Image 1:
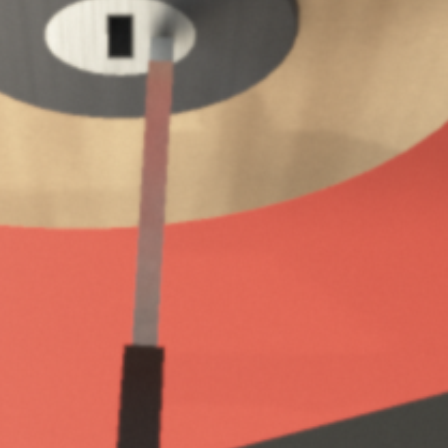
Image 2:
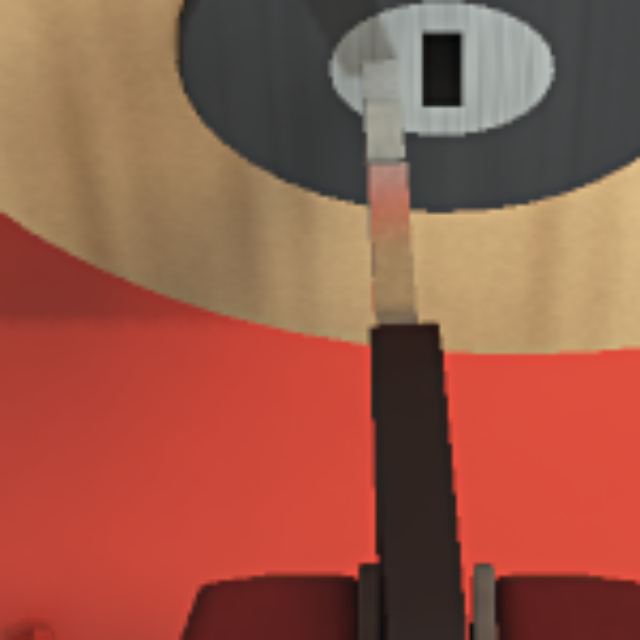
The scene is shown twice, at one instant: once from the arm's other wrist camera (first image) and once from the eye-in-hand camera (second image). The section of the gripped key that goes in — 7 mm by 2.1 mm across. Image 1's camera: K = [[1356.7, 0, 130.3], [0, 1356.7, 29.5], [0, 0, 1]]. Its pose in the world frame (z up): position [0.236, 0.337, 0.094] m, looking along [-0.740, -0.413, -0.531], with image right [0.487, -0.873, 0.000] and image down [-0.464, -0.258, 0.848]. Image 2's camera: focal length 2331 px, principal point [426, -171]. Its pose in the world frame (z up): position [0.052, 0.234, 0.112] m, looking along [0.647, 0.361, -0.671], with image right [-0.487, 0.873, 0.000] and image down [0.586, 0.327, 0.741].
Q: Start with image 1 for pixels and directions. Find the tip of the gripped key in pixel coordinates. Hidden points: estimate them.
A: [162, 41]
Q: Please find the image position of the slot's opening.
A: [120, 36]
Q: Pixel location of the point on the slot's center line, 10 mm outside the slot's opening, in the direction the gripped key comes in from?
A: [119, 138]
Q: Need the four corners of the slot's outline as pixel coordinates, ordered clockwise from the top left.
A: [106, 13], [134, 13], [133, 58], [107, 58]
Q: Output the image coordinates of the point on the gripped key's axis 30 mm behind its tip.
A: [141, 396]
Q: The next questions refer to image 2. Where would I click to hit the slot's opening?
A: [442, 70]
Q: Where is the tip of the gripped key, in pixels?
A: [379, 74]
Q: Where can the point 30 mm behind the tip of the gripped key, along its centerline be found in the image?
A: [408, 497]
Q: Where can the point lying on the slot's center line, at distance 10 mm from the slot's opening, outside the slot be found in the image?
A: [442, 216]
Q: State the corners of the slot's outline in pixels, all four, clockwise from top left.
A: [421, 32], [463, 32], [461, 106], [421, 106]
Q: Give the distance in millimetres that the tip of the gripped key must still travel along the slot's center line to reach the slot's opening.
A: 0.4 mm
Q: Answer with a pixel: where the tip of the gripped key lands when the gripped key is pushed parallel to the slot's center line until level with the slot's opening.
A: [379, 68]
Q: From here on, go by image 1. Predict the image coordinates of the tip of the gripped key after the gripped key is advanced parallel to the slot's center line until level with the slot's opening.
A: [162, 37]
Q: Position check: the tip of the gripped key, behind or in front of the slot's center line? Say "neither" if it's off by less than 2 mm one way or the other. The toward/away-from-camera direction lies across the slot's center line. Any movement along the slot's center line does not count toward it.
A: neither
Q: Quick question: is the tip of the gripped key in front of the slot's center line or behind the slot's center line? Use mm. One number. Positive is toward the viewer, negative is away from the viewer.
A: -0.2
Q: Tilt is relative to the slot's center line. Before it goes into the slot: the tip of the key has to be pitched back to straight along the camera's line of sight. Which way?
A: Away from the lens
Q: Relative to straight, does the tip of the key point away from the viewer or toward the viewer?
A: toward
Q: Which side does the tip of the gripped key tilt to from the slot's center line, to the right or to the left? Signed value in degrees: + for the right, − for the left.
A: 4
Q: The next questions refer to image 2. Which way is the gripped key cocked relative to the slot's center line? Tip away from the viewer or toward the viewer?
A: away
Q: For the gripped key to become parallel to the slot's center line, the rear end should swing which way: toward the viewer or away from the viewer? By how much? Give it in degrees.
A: away, 12°
